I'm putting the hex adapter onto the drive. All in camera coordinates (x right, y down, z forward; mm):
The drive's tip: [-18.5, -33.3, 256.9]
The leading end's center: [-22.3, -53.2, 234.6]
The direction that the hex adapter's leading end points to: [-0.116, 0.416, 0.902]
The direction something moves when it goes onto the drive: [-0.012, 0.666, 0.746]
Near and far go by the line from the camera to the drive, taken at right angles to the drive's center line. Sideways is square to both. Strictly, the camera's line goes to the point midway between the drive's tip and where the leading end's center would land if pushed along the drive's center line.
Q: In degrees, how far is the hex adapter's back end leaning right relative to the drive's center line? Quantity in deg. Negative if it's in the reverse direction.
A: 4
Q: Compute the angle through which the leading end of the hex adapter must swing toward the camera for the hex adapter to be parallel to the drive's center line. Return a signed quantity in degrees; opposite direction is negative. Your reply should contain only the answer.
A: 17
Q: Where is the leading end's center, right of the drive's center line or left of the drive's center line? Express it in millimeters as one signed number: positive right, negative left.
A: -4.2
